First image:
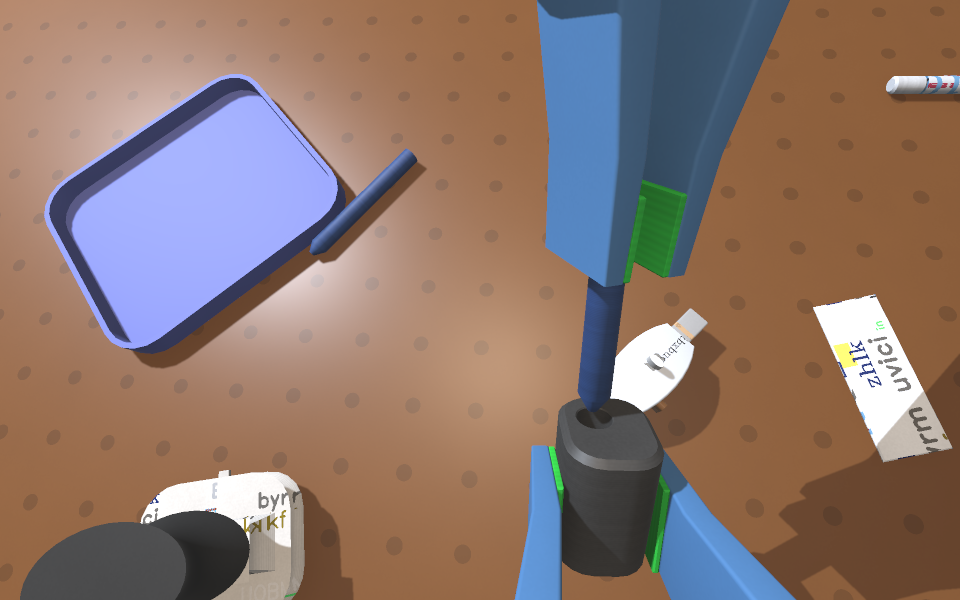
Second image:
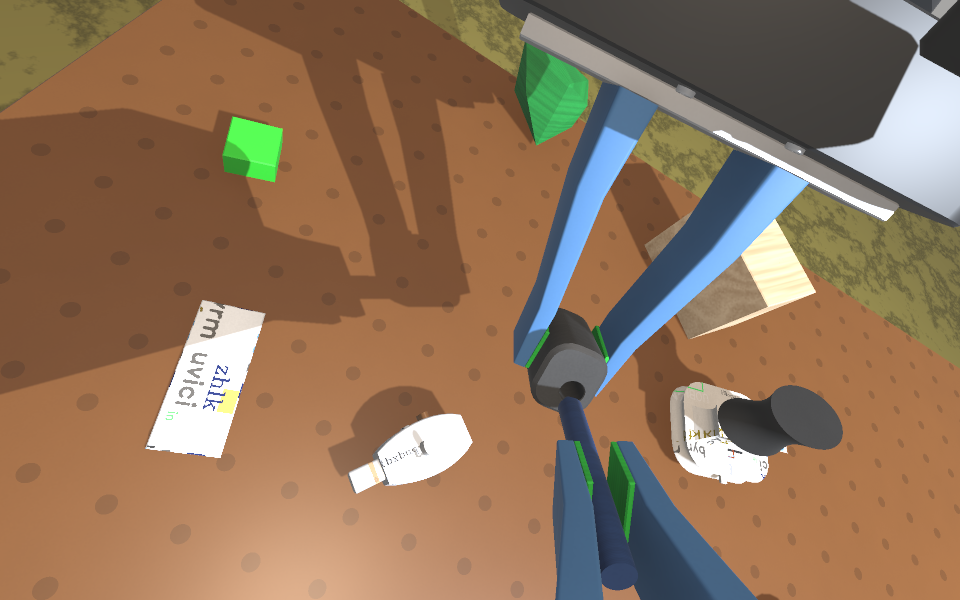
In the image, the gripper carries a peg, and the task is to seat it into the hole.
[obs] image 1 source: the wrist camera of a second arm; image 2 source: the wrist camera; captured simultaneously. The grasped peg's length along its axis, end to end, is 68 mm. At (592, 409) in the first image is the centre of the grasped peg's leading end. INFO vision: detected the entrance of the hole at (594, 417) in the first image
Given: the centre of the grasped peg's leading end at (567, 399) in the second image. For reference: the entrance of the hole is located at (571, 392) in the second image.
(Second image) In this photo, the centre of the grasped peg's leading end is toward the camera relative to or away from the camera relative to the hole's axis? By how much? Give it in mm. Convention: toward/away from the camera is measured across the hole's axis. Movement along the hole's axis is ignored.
2.3 mm away

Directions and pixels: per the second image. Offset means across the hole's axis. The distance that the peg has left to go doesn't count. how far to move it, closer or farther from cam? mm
closer, 2.3 mm

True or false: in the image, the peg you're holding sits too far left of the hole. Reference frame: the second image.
True

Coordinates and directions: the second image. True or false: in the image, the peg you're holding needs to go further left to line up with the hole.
False

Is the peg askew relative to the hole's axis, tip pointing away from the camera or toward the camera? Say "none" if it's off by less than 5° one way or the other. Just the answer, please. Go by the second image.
none

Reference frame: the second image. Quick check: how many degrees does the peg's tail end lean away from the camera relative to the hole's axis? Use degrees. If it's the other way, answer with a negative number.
0
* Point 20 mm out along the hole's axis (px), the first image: (603, 344)
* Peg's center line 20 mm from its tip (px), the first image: (600, 337)
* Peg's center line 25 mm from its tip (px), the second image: (581, 446)
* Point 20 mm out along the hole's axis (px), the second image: (582, 427)
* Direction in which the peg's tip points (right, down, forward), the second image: [0.01, -0.36, 0.93]
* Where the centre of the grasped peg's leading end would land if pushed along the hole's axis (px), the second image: (567, 399)
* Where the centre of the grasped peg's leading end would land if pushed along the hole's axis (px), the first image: (592, 409)

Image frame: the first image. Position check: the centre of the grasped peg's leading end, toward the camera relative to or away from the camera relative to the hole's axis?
Away

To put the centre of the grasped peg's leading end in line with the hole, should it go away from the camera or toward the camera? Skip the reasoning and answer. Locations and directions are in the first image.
Toward
